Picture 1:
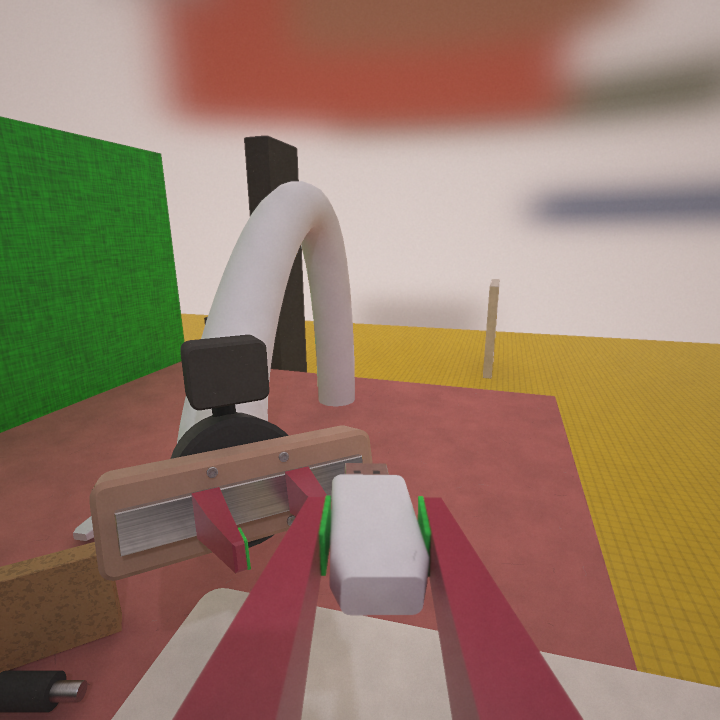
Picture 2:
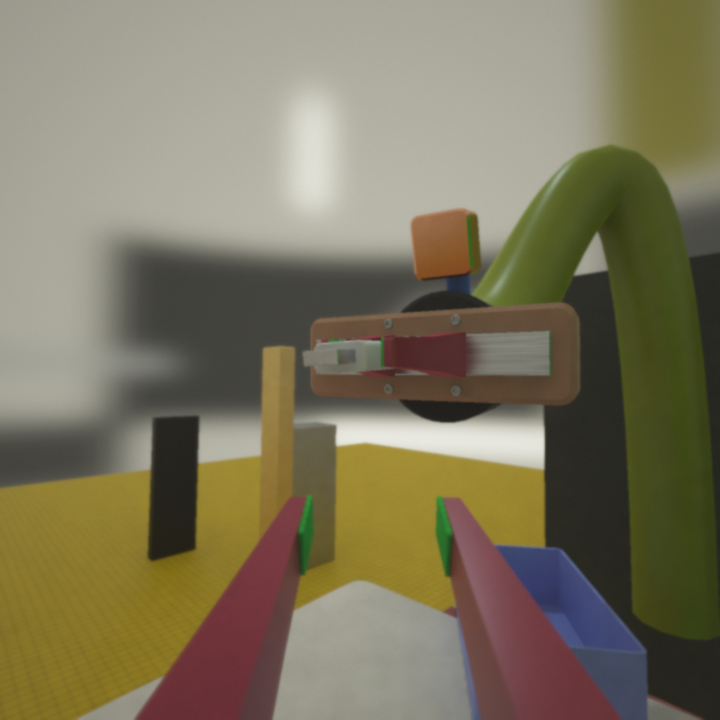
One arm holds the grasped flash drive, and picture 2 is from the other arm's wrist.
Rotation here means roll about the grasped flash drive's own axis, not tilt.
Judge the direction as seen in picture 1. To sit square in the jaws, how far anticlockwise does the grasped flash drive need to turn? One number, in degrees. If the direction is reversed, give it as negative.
3
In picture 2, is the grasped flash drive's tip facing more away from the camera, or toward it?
toward
